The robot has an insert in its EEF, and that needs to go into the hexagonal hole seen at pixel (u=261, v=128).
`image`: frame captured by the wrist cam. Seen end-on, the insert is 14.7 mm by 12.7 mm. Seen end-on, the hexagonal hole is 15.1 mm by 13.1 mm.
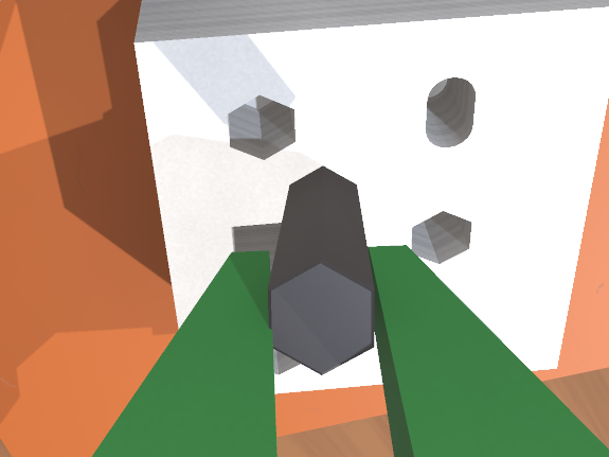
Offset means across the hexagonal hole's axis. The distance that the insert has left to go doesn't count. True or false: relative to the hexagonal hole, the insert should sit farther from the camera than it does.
False
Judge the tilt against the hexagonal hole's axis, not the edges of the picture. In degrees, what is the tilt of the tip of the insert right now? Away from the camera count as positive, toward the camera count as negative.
+24.2°
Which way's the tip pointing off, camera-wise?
Away from the camera.
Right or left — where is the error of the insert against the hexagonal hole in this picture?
Right
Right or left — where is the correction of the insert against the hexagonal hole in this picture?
Left
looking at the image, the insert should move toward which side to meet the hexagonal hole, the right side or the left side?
the left side
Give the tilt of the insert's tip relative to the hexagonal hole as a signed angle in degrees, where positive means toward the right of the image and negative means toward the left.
+4.2°
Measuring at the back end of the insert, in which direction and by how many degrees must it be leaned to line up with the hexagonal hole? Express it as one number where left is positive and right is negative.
-4.2°
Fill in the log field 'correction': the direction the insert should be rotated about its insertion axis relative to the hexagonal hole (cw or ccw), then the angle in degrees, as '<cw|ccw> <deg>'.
ccw 1.9
